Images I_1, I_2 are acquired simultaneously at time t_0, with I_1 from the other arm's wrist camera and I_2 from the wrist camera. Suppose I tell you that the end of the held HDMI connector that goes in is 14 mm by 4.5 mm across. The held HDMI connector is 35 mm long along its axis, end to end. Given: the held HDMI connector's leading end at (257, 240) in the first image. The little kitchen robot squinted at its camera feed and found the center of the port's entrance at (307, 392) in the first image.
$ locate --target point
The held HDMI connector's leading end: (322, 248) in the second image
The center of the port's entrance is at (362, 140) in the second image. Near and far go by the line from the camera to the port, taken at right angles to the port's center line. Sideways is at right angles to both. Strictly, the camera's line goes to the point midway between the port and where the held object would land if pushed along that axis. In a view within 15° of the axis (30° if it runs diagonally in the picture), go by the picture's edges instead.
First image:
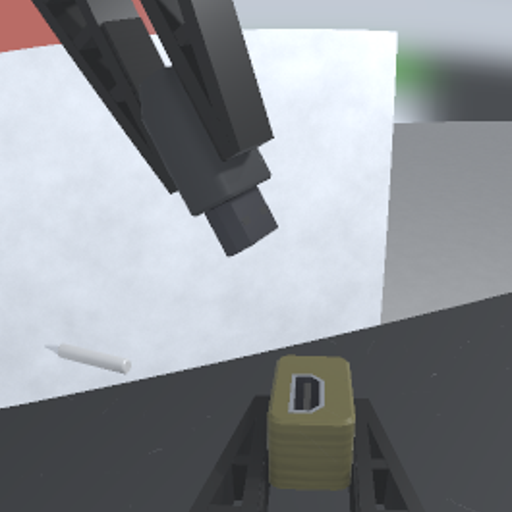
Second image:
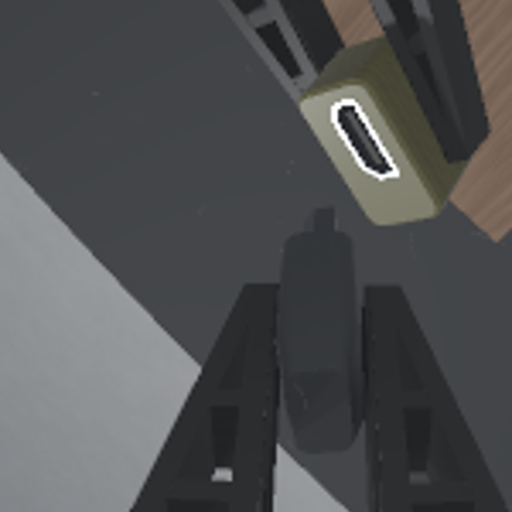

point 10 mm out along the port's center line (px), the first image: (308, 347)
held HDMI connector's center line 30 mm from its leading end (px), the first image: (182, 96)
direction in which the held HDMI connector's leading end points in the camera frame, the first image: [0.45, 0.87, 0.21]
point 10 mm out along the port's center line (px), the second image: (336, 175)
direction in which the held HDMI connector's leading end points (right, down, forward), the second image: [0.00, -0.44, 0.90]
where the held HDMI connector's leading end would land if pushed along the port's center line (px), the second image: (406, 127)
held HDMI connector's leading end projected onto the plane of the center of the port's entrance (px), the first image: (258, 391)

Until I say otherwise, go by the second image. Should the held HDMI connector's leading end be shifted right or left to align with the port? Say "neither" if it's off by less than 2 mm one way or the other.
left

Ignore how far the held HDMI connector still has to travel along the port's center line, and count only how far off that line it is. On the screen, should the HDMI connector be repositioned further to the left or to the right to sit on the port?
It should be repositioned further to the left.

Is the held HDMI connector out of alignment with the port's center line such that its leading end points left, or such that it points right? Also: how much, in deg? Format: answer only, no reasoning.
left, 18°

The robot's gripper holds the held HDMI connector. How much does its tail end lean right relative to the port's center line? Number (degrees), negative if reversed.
18

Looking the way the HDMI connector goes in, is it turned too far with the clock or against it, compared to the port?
With it

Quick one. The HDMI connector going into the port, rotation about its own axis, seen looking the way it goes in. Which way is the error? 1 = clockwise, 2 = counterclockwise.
1

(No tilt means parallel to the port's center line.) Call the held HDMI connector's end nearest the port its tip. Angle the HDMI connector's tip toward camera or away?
toward

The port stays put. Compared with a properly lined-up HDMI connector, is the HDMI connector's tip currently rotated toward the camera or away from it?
The tip is rotated 23° away from the camera.

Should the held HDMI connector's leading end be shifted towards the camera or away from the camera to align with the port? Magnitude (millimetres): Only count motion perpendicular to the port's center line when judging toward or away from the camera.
away, 8.6 mm

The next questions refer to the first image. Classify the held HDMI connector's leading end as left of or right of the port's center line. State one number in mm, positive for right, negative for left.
-9.9

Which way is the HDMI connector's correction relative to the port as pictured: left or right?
Right
